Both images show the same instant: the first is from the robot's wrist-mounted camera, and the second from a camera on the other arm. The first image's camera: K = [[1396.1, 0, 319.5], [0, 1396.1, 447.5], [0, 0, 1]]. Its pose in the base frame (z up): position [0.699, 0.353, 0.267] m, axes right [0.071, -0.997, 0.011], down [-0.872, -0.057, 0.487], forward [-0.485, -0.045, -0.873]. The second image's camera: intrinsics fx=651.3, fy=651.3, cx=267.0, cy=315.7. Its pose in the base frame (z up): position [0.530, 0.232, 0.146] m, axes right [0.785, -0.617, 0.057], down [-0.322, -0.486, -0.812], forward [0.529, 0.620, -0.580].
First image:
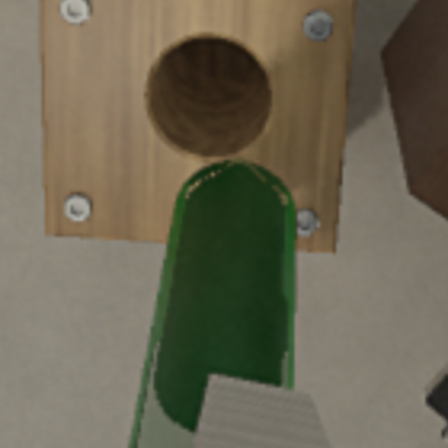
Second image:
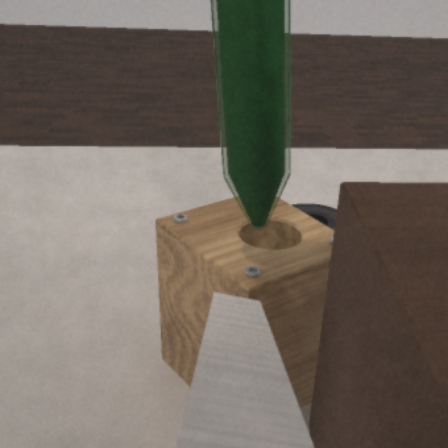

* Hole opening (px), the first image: [210, 99]
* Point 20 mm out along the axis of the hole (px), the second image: [275, 168]
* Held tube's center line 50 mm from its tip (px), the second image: [251, 37]
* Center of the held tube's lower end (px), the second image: [258, 225]
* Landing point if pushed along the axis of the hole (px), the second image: [257, 248]
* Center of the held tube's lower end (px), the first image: [240, 172]
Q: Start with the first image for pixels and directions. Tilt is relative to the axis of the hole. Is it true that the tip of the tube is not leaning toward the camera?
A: No
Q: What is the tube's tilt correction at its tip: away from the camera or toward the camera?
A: The tip needs 5.8° away from the camera.
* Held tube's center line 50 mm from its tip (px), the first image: [222, 340]
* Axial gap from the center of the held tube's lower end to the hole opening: 7.0 mm
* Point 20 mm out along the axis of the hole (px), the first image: [202, 137]
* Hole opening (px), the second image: [270, 232]
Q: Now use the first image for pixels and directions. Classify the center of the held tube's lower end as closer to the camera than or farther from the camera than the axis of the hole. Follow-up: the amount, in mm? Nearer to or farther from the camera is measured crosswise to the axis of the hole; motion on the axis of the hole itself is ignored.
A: Farther, 8.2 mm
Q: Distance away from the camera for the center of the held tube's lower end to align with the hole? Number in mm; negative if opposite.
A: -8.2
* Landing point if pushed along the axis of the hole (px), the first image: [241, 158]
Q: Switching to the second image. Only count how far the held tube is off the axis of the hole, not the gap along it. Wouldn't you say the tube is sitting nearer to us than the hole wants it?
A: Yes
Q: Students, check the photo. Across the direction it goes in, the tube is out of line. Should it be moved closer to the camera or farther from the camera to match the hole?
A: Farther
